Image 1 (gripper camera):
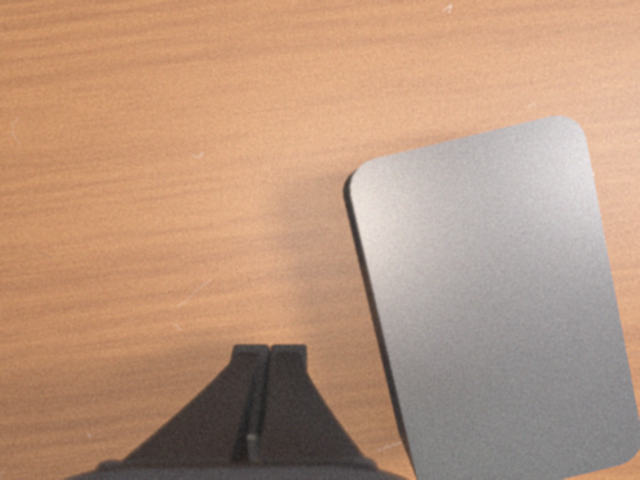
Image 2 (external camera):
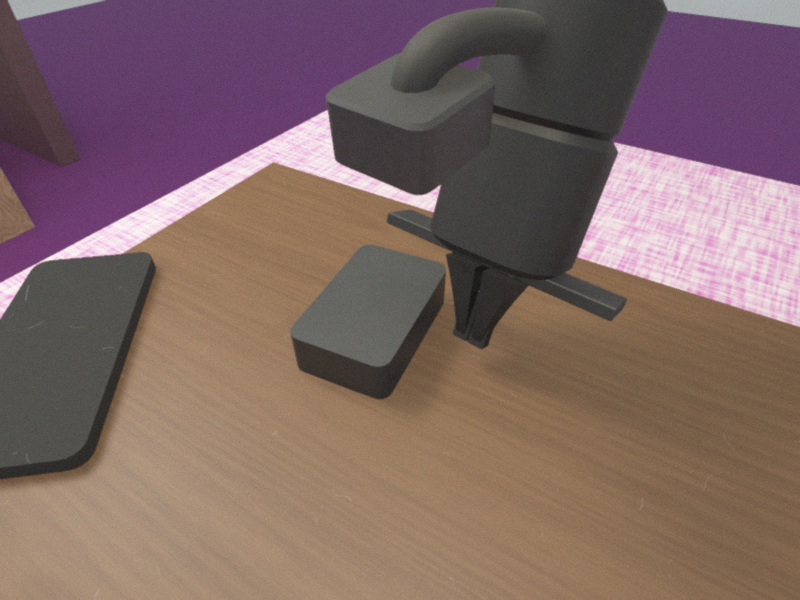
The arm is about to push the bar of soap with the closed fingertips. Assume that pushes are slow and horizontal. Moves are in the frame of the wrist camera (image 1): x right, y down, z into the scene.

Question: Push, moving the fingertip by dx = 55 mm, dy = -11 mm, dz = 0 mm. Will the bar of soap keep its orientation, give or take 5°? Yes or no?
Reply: Yes
